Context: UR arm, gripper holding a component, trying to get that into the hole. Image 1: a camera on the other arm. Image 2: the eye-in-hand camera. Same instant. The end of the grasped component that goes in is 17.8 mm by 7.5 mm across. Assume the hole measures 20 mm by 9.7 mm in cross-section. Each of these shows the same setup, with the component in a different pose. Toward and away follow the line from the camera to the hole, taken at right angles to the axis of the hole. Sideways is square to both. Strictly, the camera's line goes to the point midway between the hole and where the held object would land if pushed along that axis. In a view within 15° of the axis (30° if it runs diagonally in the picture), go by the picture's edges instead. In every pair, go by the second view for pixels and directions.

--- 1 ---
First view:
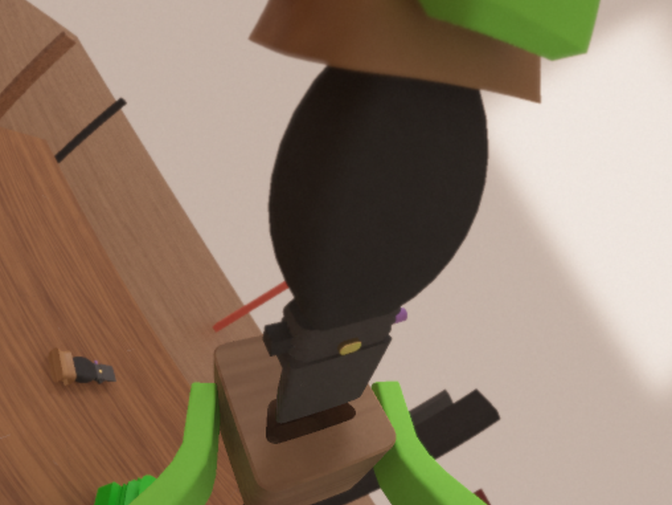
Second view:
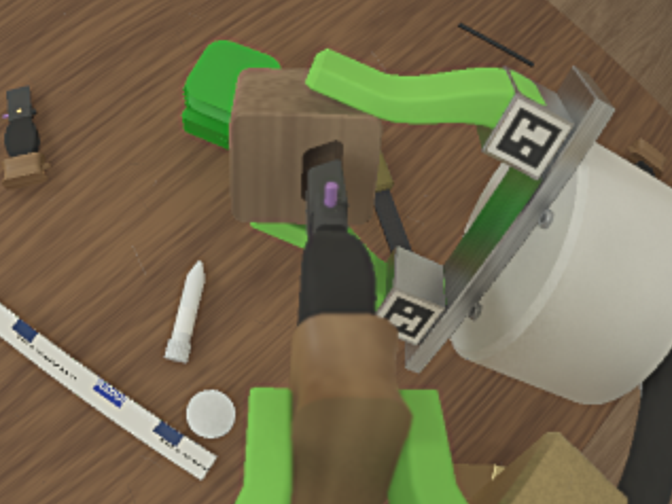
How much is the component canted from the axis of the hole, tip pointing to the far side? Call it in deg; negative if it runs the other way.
0
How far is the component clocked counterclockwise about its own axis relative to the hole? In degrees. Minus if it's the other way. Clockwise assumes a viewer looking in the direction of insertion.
0
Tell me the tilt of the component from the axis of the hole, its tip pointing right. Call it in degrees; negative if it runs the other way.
0

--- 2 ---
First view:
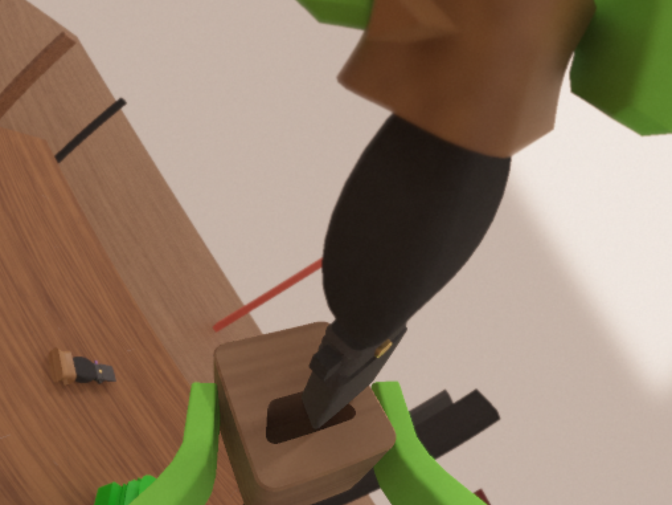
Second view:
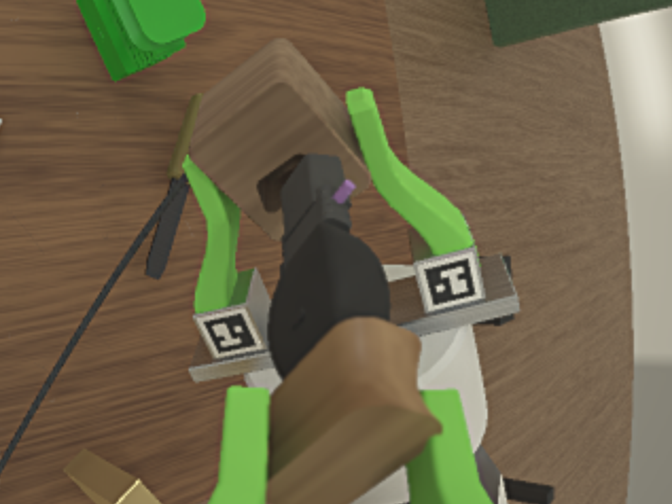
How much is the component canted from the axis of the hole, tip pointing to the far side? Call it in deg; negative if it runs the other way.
-3
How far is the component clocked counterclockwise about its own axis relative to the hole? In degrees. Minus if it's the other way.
+20
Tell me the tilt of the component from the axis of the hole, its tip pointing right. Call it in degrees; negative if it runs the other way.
-2

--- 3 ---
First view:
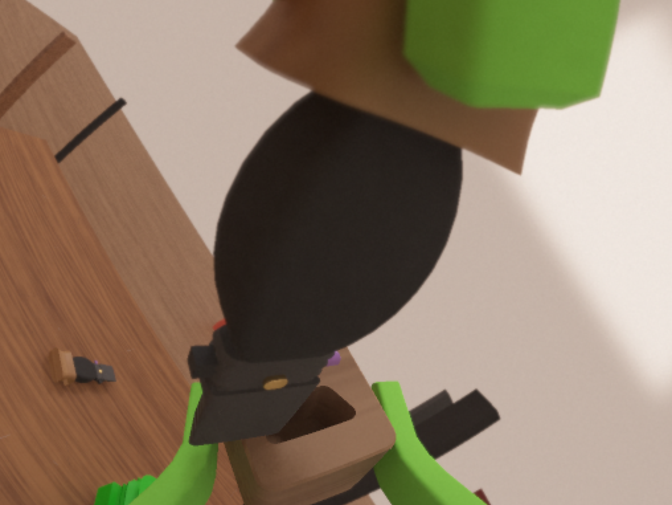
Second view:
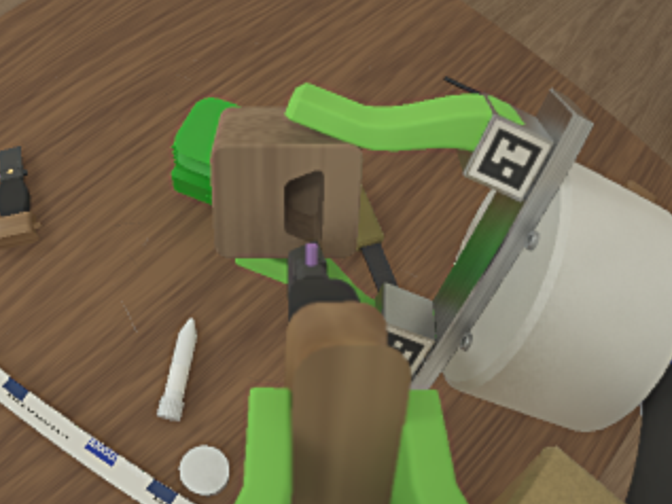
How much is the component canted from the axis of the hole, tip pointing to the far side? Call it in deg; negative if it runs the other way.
+13
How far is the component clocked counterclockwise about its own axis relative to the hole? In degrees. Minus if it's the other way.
-1
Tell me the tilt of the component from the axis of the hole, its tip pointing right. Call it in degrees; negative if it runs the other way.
-4

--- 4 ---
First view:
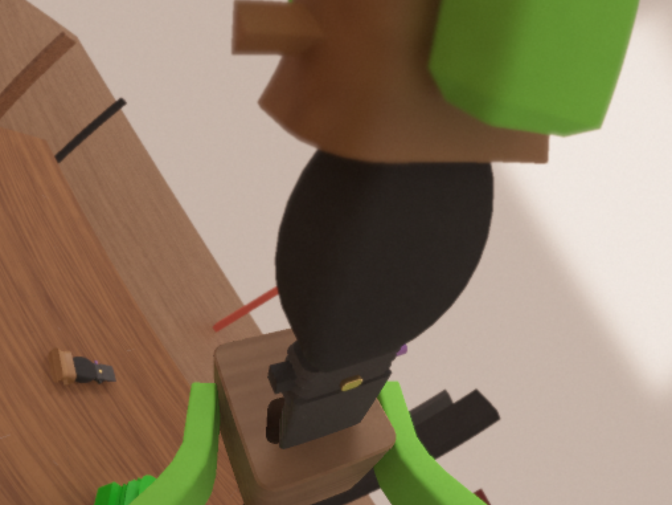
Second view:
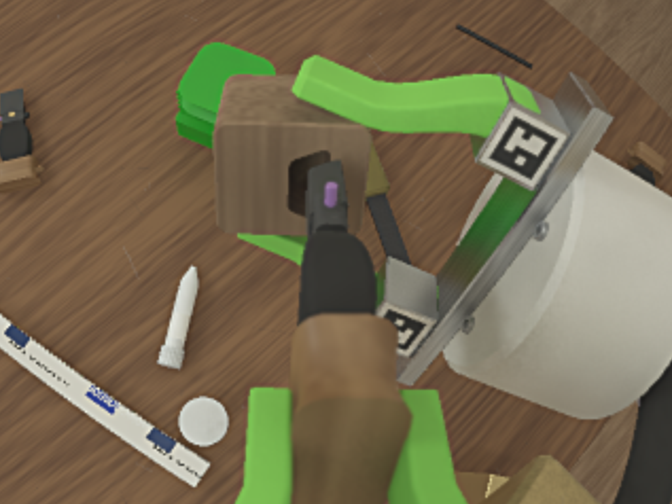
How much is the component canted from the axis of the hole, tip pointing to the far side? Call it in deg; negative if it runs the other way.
0
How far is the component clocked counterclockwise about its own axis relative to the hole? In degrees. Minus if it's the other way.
0
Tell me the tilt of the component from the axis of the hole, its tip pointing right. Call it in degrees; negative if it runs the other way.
0

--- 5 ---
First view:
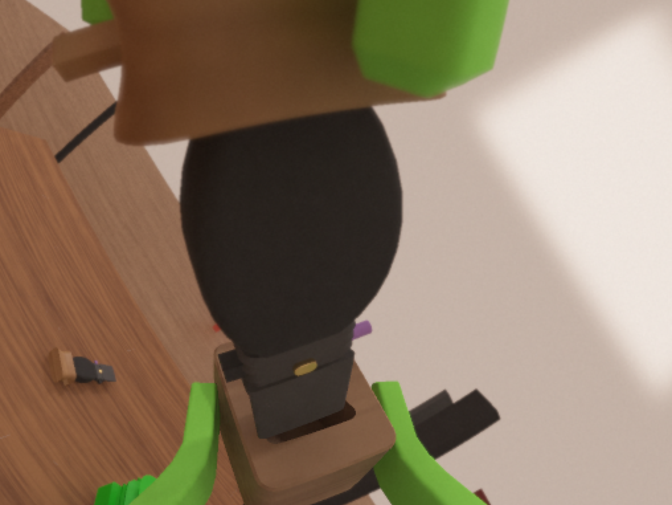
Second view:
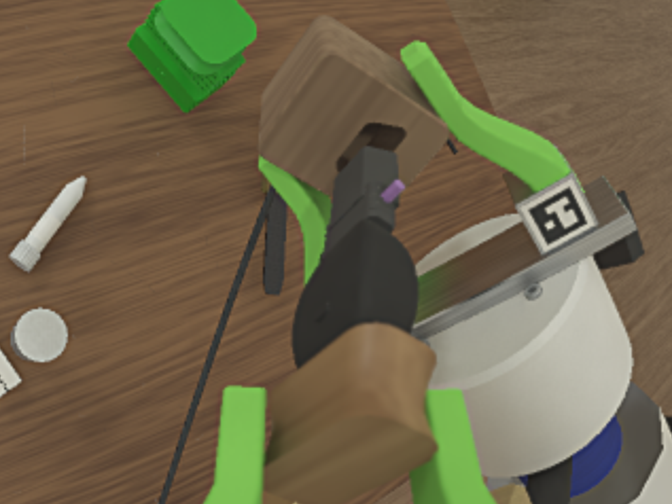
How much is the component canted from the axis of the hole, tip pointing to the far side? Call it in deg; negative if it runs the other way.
-3
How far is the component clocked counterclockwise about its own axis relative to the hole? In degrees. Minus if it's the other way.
0
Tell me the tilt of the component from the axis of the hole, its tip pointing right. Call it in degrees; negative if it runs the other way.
+8

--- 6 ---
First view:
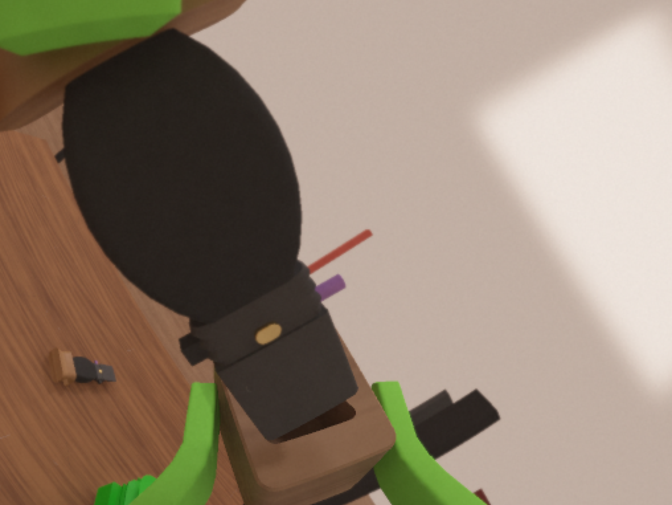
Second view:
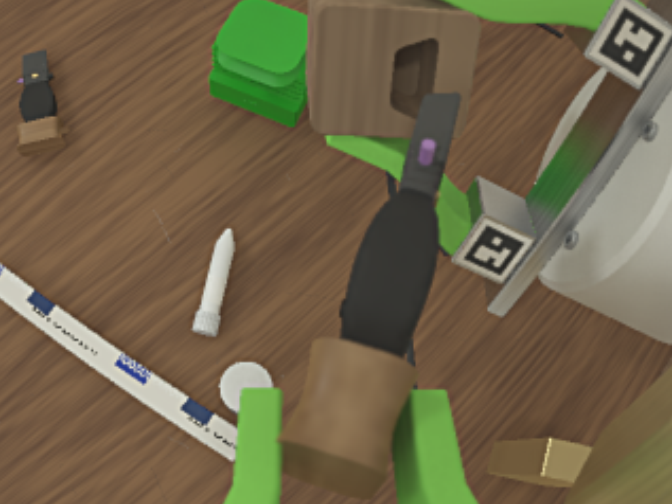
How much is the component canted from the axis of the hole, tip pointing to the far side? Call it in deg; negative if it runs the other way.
-9
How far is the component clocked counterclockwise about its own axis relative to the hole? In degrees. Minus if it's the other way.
0
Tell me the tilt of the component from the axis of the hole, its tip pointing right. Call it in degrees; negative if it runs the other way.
+29
